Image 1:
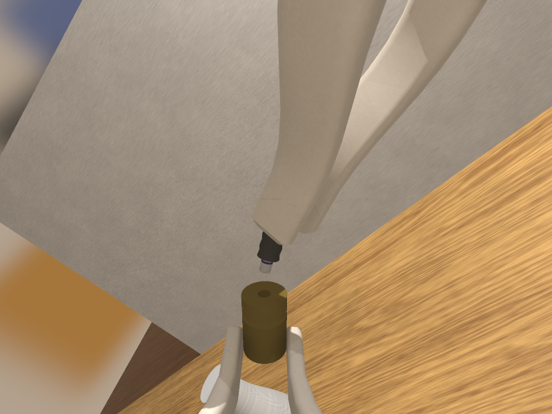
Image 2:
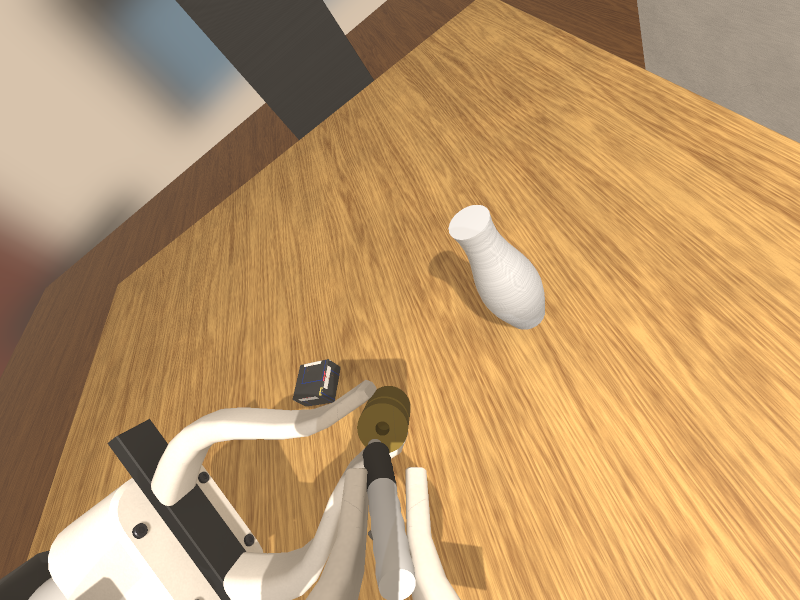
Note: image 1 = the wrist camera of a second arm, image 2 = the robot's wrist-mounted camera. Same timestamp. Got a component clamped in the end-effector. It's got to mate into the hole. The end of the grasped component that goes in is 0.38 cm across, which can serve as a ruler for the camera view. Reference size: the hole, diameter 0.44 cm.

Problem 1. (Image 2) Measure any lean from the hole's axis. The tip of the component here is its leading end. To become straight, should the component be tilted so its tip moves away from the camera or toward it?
It should be tilted so its tip moves away from the camera.

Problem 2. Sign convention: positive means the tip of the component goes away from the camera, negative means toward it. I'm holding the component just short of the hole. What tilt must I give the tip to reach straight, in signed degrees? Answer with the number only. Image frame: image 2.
5

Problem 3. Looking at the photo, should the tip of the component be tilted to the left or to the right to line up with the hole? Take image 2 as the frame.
To the right.

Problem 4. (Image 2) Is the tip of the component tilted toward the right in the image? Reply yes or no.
no

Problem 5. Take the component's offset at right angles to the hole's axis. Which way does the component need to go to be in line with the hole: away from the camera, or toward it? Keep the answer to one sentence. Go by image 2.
It needs to go toward the camera.
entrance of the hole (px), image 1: (264, 293)
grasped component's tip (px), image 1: (264, 270)
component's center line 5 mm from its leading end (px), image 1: (268, 256)
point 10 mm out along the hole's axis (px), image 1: (263, 267)
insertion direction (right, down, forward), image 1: [0.00, 0.95, 0.30]
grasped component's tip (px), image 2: (374, 444)
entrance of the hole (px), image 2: (382, 428)
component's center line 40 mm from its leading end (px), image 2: (392, 554)
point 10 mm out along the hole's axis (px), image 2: (378, 440)
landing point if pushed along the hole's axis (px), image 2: (378, 432)
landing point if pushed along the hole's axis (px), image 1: (265, 296)

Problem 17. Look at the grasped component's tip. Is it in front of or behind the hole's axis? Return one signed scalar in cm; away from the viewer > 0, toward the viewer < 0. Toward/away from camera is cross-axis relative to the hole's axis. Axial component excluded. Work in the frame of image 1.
-0.17

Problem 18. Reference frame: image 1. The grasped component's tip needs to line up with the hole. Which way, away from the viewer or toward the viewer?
away
